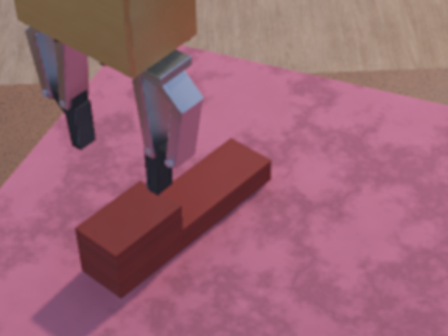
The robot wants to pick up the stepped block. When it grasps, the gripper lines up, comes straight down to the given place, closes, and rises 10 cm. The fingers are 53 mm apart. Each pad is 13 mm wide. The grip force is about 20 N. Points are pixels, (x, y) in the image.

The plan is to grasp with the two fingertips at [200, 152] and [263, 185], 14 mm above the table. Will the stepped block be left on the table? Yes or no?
No
